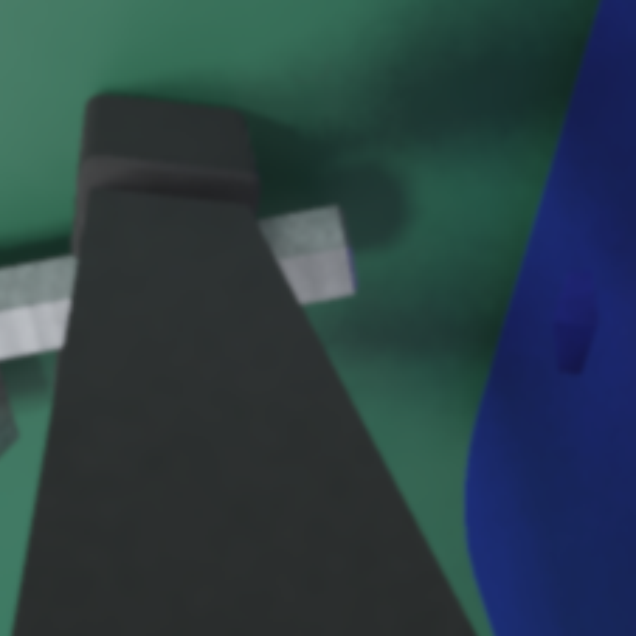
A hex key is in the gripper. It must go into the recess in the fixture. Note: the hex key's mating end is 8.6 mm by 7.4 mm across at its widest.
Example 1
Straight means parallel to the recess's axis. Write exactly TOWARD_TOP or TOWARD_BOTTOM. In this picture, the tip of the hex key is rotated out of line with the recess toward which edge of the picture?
TOWARD_TOP
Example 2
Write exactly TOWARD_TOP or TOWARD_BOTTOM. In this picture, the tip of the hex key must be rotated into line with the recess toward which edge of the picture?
TOWARD_BOTTOM
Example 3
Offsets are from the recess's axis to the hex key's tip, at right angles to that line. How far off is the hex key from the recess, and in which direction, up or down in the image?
3.9 mm up
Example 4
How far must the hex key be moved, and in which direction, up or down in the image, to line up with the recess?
3.9 mm down
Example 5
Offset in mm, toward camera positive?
-8.4 mm
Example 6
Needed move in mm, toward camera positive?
8.4 mm
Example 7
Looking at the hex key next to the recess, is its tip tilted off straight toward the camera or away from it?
Its tip is tilted off toward the camera.
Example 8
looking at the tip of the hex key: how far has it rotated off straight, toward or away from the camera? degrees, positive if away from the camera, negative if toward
-10°
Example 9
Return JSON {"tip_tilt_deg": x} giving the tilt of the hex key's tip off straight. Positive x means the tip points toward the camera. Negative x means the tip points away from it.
{"tip_tilt_deg": 10}
